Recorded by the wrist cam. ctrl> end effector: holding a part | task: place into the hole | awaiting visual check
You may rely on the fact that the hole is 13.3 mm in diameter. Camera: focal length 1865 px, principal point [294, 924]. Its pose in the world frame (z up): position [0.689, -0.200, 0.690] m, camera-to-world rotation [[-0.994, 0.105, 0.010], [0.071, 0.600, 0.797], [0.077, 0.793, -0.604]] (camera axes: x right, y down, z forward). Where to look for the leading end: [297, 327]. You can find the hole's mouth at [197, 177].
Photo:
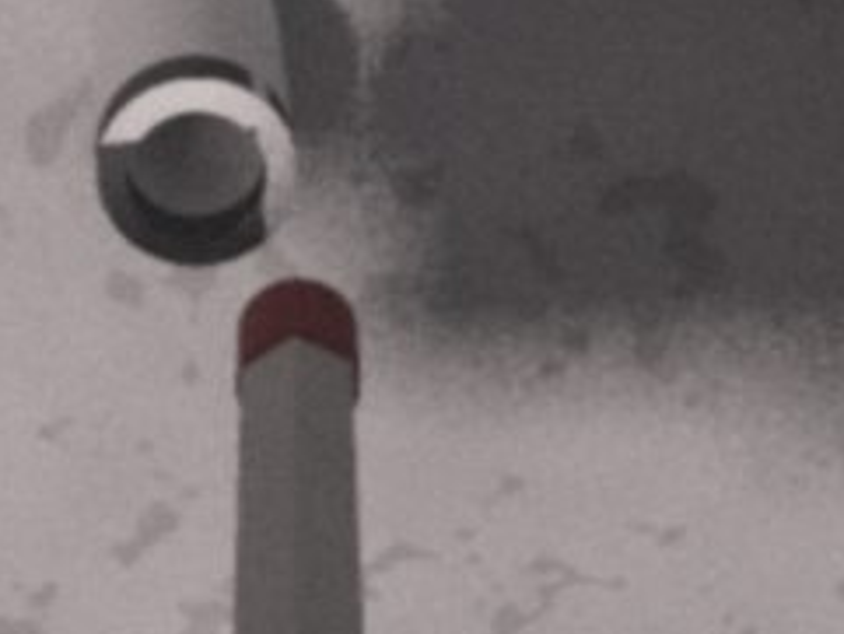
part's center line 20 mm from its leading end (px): [298, 462]
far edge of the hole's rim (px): [205, 240]
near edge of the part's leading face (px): [294, 282]
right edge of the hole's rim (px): [267, 169]
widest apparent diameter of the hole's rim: 141 px
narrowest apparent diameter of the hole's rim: 130 px
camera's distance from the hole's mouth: 18.9 cm
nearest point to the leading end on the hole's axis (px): [211, 344]
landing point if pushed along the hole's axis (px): [276, 161]
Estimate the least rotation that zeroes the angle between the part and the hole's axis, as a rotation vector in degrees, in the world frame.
[-5, -4, 0]
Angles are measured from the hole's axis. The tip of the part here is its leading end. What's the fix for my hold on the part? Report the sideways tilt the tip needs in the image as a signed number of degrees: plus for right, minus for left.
-4°
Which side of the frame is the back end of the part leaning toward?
Left
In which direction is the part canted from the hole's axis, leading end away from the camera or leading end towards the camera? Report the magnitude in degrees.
5 degrees away
